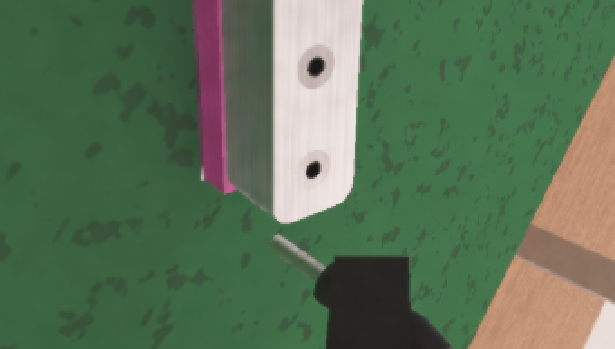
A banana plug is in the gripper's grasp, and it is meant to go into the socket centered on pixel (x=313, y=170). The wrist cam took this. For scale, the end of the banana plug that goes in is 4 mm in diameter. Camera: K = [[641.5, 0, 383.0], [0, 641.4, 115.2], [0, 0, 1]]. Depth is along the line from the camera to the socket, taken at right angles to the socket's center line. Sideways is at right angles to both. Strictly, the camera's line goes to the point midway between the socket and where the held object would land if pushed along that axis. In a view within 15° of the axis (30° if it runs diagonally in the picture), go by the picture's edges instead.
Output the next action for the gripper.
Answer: Tilt the banana plug's back end 9 deg toward the viewer, pivoting on its tip. Move the banana plug 18.6 mm toward the top of the picture. Then push it straight in.
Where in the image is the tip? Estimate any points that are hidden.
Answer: (273, 241)
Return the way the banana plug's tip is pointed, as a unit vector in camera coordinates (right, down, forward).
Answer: [-0.76, -0.37, 0.54]
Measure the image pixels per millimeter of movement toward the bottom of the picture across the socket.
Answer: 4.2
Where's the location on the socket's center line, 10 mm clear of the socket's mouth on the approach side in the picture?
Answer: (340, 186)
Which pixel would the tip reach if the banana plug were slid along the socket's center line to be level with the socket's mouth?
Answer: (266, 235)
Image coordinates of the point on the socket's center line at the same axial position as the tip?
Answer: (320, 174)
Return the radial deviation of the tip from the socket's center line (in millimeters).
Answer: 18.6 mm
